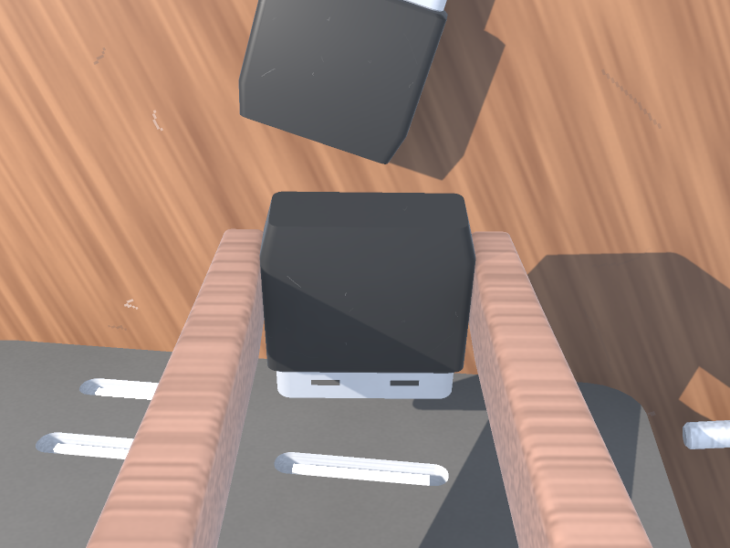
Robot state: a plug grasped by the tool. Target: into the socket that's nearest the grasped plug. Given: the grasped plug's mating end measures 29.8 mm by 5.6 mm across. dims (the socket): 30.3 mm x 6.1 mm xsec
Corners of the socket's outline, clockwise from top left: [278, 451], [448, 465], [447, 487], [271, 472]
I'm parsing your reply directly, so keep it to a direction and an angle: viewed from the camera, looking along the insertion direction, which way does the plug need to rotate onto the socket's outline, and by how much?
clockwise 7°
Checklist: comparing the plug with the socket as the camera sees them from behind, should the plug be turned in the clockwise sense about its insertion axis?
Yes
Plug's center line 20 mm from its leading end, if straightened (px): [367, 281]
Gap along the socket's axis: 13.5 mm
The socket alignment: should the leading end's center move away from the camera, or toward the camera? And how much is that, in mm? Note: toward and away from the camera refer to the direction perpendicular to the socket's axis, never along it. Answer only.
4.7 mm toward
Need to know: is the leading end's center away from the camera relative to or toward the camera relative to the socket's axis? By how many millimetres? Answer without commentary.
4.7 mm away
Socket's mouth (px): [360, 468]
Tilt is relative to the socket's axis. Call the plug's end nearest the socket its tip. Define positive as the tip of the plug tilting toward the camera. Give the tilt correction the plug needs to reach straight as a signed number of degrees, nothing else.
13
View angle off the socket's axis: 53 degrees
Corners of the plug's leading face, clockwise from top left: [279, 375], [449, 376], [452, 400], [276, 398]
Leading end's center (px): [364, 387]
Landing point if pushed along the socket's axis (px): [363, 452]
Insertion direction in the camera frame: [-0.02, 0.91, 0.41]
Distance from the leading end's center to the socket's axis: 4.7 mm
